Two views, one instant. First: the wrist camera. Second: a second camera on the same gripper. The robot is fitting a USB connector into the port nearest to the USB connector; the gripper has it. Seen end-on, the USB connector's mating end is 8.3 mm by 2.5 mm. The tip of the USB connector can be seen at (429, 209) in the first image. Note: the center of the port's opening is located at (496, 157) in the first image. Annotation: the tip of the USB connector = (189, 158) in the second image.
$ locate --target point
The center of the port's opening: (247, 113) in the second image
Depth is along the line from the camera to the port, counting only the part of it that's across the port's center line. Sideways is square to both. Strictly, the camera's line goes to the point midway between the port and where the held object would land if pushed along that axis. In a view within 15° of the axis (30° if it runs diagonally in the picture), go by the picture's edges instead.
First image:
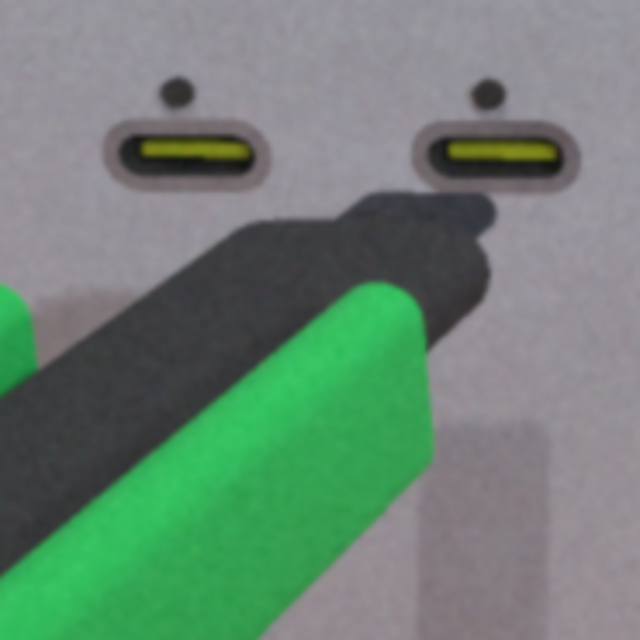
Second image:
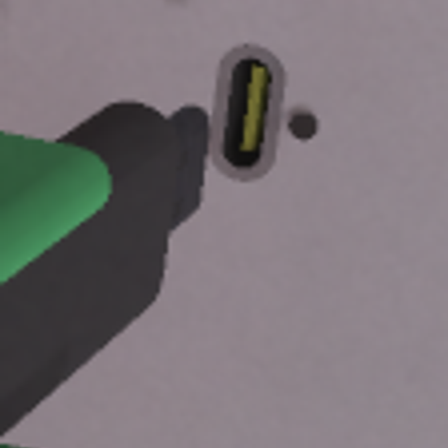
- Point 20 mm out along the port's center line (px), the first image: (302, 313)
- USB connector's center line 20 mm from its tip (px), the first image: (212, 384)
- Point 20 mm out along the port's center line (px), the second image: (77, 245)
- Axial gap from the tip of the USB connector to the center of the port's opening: 7.5 mm
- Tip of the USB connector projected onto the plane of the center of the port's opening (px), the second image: (247, 113)
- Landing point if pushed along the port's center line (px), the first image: (496, 156)
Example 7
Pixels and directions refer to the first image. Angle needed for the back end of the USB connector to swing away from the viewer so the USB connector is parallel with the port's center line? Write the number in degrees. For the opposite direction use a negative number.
+0.1
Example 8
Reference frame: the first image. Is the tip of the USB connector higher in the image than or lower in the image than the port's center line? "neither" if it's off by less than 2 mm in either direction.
neither
